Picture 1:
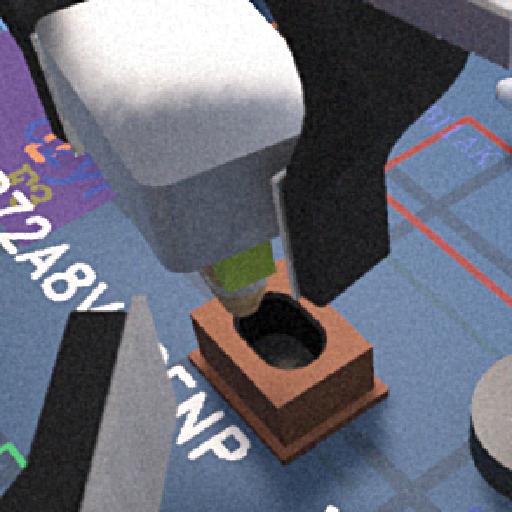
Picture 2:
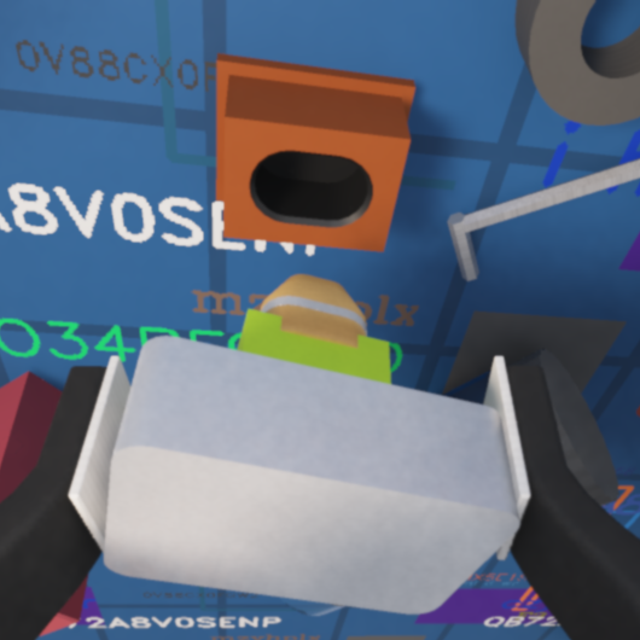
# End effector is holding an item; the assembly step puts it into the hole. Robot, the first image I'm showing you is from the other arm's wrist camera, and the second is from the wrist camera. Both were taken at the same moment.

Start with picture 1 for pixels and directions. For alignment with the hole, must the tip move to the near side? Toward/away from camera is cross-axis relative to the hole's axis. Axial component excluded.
No
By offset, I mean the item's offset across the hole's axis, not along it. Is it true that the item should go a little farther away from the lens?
Yes
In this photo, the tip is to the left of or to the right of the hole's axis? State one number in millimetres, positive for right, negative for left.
-7
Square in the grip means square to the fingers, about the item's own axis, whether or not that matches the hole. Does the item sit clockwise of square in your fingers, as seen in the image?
Yes
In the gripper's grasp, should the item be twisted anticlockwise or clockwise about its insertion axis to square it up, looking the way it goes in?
Anticlockwise
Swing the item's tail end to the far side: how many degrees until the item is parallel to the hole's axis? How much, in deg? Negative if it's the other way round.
-4
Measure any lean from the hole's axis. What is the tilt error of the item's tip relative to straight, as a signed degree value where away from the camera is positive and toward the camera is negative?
-4°
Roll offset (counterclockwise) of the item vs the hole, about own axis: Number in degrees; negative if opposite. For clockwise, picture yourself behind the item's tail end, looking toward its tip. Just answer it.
-9
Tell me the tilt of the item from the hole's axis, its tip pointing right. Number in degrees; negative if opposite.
1
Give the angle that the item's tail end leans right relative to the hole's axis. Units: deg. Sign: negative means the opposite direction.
-1
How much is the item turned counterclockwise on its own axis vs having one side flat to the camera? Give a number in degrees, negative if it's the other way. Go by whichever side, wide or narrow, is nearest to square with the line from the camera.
16
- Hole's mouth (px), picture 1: (279, 329)
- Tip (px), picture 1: (237, 296)
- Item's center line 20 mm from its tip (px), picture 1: (216, 211)
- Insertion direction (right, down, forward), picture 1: [-0.01, 0.56, 0.83]
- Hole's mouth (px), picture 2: (311, 191)
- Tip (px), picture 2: (315, 291)
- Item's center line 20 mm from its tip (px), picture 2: (310, 380)
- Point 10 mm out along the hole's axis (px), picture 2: (313, 226)
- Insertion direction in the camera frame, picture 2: [-0.06, -0.80, 0.60]
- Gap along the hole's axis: 17 mm
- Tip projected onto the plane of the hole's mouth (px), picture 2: (312, 230)
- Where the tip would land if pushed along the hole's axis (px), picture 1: (249, 353)
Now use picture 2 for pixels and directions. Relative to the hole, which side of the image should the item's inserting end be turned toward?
Left
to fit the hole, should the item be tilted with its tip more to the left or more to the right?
left
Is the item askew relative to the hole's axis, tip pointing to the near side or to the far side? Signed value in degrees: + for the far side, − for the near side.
1
